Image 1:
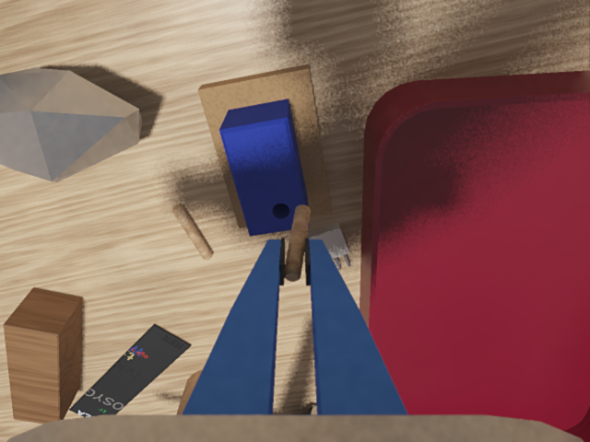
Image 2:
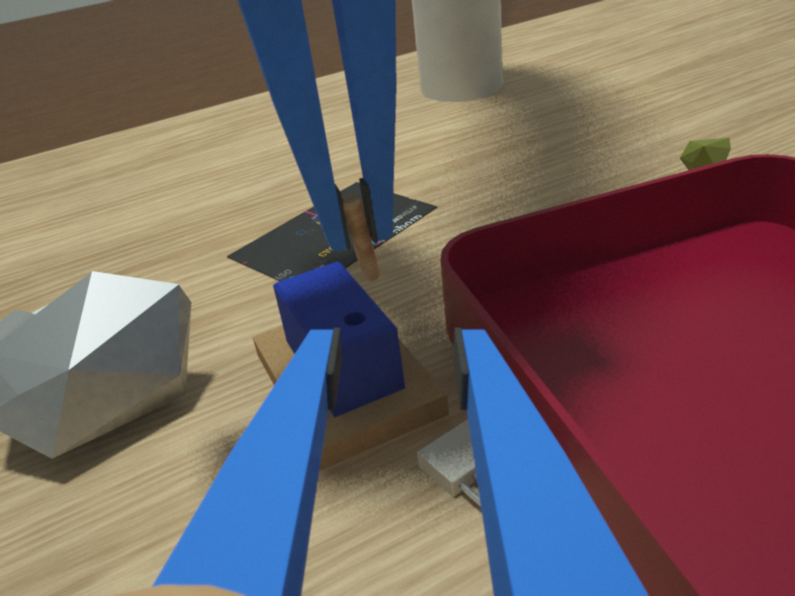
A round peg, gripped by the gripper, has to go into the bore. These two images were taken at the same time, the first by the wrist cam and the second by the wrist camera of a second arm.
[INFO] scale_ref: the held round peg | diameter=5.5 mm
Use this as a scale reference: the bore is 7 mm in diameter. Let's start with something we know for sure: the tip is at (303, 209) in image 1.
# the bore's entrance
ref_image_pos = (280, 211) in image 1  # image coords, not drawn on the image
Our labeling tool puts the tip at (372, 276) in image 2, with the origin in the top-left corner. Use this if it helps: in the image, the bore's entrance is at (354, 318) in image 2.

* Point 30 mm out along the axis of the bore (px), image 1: (278, 256)
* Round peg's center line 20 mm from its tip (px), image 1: (296, 249)
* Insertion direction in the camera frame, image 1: [0.00, -0.52, 0.86]
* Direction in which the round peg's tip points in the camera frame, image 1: [0.13, -0.69, 0.72]
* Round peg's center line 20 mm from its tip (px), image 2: (358, 229)
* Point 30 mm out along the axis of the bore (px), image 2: (339, 234)
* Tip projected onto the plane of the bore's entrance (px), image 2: (375, 301)
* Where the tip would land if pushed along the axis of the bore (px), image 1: (302, 196)

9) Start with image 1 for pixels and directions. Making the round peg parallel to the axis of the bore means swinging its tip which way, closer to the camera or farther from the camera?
Farther

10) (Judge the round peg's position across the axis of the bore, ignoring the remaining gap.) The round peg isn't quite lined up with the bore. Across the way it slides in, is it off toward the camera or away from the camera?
toward

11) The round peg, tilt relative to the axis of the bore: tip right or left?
Right

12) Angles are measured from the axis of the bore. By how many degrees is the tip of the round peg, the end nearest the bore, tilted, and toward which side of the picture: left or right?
7° to the right

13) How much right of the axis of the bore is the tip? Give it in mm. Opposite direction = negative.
+8.3

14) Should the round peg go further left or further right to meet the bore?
left

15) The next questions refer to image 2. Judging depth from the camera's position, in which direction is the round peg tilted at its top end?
Toward the camera's position

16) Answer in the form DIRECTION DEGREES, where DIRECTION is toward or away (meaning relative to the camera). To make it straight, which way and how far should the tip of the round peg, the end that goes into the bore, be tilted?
toward 14

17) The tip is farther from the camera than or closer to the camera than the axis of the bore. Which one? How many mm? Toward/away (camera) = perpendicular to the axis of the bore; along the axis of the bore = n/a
7.4 mm farther

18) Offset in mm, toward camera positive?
-7.4 mm
